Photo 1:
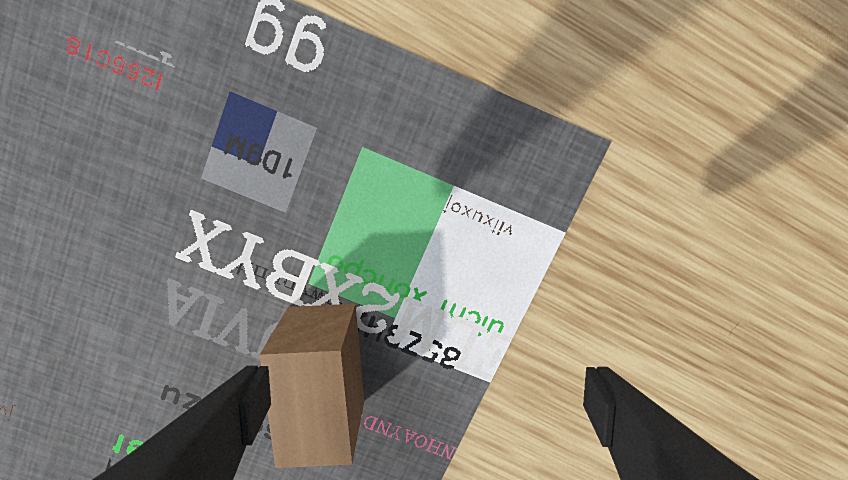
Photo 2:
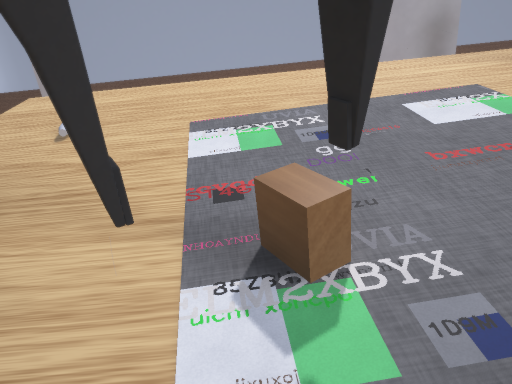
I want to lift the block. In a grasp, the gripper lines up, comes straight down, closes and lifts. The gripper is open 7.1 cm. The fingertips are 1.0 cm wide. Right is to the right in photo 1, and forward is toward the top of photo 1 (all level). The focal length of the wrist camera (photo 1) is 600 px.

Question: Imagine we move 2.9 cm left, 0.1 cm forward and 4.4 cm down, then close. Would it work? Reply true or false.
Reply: true
